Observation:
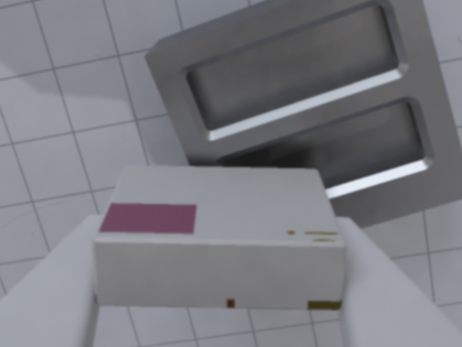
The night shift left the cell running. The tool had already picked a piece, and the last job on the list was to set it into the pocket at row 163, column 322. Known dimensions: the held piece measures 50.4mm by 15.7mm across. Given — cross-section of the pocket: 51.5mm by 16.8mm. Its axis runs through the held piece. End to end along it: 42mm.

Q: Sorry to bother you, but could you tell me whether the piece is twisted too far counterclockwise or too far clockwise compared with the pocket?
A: Clockwise
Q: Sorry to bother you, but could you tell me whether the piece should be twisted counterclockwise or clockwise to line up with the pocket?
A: Counterclockwise
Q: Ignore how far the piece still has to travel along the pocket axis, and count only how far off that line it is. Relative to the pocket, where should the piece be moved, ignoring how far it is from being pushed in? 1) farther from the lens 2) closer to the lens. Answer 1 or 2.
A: 2
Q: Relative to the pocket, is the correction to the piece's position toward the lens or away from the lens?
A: Toward the lens
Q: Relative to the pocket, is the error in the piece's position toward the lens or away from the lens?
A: Away from the lens
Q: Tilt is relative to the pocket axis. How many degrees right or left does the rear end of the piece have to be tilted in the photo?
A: 3° left.
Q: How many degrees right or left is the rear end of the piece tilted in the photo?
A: 3° right.
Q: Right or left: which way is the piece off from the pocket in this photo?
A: It's off to the left.
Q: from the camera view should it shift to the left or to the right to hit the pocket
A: to the right
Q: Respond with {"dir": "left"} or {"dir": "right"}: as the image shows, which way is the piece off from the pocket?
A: {"dir": "left"}
